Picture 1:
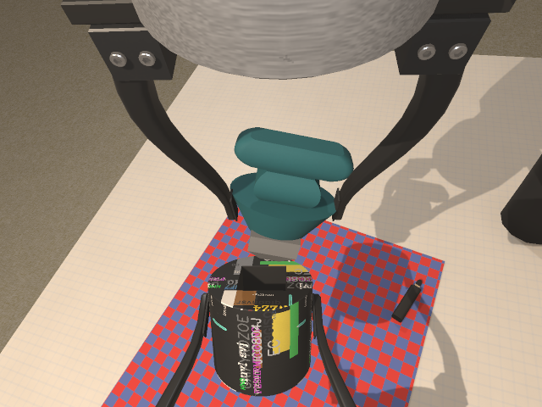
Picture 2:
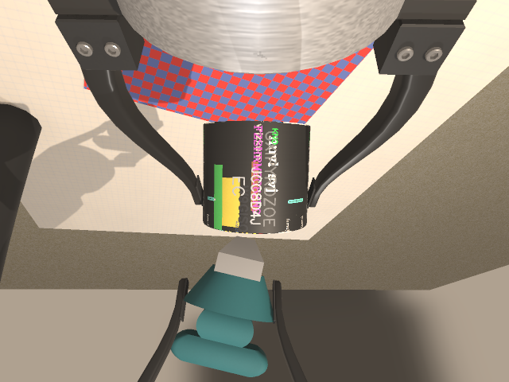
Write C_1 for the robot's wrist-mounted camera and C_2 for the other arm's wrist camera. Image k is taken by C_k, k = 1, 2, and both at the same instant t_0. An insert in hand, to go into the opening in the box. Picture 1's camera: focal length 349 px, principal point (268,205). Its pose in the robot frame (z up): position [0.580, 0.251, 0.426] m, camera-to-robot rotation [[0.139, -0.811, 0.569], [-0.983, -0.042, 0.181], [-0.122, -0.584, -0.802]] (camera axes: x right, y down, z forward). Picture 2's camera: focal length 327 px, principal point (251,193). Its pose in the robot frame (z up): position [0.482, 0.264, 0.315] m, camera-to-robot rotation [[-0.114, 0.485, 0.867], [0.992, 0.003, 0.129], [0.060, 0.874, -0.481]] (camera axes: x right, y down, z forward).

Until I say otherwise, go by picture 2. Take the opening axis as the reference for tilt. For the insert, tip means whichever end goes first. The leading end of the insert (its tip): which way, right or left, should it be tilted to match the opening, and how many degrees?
Left, 12.0°
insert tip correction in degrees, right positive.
-12.0
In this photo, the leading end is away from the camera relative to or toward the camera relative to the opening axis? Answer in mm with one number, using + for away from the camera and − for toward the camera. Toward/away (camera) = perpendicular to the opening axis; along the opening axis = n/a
7
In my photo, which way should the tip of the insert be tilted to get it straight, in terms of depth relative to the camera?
Toward the camera
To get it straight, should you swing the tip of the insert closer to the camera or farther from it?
closer
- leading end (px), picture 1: (269,252)
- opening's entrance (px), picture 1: (262,277)
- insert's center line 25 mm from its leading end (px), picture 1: (277,221)
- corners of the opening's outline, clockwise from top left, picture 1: (242,266), (285,266), (285,290), (236,289)
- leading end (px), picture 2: (245,238)
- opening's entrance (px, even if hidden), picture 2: (252,221)
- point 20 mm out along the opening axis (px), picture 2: (252,252)
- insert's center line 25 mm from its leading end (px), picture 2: (236,278)
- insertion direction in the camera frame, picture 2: [0.02, -0.99, -0.12]
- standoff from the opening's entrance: 13 mm
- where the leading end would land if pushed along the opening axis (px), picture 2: (246,218)
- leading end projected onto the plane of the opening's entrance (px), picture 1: (270,271)
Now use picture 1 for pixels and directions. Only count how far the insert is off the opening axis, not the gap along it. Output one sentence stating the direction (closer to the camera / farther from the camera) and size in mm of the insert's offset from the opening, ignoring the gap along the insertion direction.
The insert is 6 mm farther from the camera.
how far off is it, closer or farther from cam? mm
farther, 6 mm
